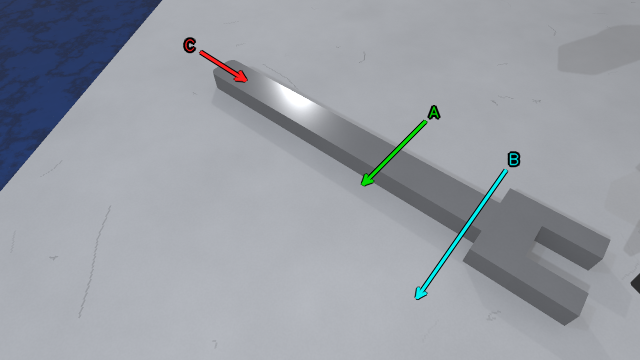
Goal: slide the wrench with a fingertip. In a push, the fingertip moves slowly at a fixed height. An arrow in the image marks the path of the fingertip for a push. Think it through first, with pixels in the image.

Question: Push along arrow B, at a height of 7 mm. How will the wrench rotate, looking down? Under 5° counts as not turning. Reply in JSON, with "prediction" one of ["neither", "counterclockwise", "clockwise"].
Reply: Center of mass: (378, 161)
Path: (505, 170) to (417, 297)
Looking along the push, its line passes 53 mm left of the center of mass.
Pushing on the left turns it clockwise.
Answer: {"prediction": "clockwise"}
